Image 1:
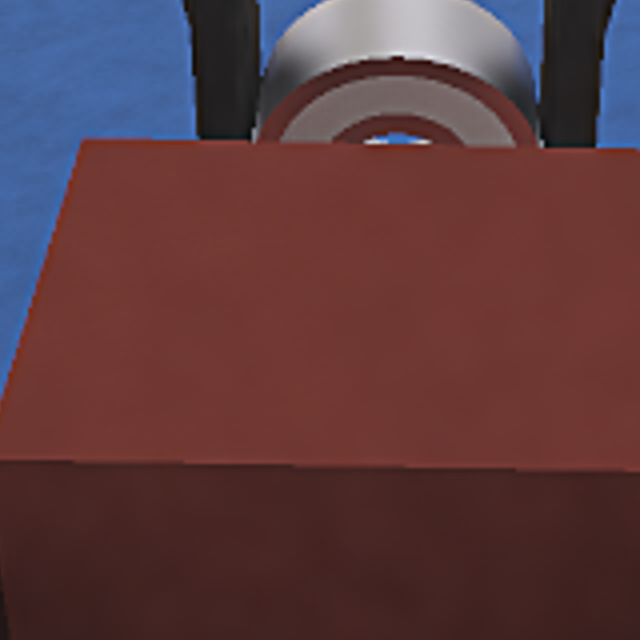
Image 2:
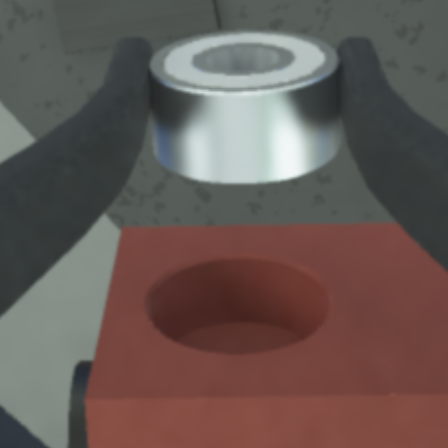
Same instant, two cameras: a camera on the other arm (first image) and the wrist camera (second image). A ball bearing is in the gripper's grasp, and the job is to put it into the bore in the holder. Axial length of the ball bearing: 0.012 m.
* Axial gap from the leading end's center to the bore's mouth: 2.4 cm
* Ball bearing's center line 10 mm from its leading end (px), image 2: [243, 71]
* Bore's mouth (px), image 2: [238, 299]
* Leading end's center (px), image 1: [397, 180]
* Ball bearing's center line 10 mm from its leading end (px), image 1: [398, 112]
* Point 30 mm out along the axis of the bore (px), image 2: [235, 99]
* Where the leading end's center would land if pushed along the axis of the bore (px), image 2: [249, 304]
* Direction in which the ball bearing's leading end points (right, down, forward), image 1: [0.02, 0.53, -0.85]
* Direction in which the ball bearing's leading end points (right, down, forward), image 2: [0.04, 0.95, 0.32]
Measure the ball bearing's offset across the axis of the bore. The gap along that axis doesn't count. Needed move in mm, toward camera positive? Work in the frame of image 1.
-1 mm
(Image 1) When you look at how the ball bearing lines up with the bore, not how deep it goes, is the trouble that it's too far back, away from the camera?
No
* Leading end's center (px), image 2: [246, 142]
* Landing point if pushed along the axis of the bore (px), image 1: [384, 378]
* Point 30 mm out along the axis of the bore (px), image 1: [382, 152]
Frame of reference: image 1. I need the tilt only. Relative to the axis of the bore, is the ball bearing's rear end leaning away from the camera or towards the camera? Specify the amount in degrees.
Towards, 0.1 deg
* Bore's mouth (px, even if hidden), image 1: [364, 390]
